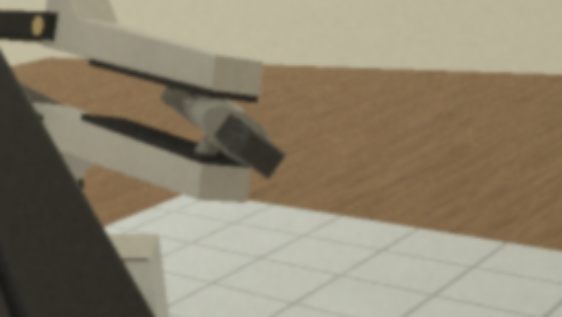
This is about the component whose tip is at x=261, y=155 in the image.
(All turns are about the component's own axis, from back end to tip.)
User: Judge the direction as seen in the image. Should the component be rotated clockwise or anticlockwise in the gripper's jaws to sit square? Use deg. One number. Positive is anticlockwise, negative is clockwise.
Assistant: 27

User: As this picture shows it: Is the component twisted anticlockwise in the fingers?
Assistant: No

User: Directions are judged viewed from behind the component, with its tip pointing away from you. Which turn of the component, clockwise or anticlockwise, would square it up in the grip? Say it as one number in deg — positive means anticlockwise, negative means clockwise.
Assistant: -27
